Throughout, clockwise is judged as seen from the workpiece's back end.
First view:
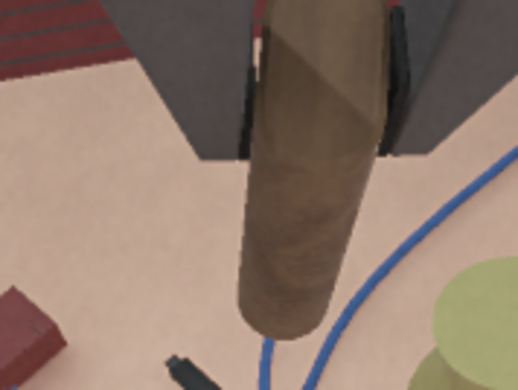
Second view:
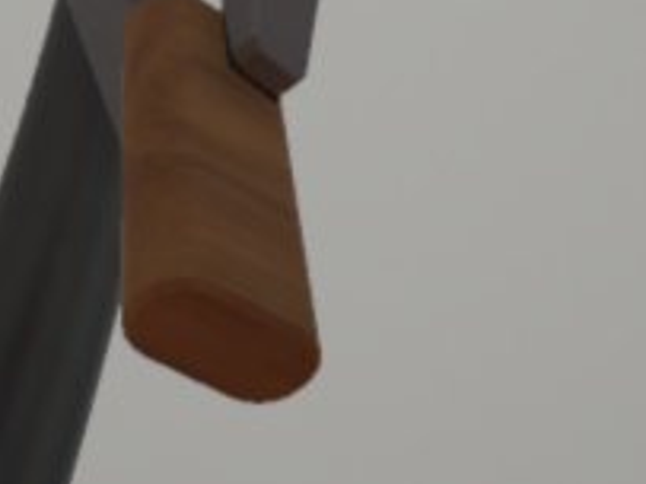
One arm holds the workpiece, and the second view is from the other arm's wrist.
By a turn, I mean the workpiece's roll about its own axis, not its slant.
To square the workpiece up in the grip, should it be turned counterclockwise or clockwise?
Counterclockwise

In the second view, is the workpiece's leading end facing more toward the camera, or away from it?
Toward

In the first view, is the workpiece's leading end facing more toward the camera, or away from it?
Away

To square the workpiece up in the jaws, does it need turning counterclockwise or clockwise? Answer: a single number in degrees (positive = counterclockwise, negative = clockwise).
7
